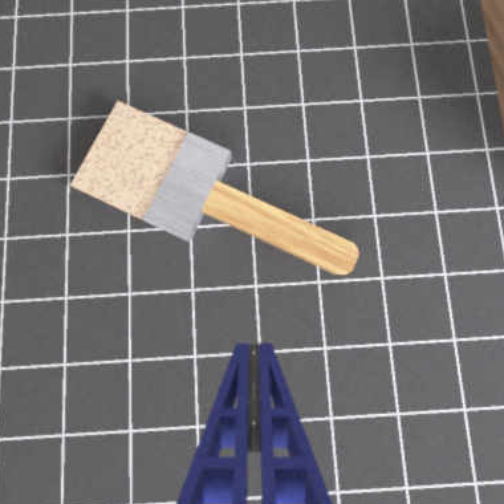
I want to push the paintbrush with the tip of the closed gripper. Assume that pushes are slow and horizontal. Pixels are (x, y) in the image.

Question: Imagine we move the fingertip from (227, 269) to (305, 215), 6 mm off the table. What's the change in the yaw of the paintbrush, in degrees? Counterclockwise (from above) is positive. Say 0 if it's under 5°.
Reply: 16
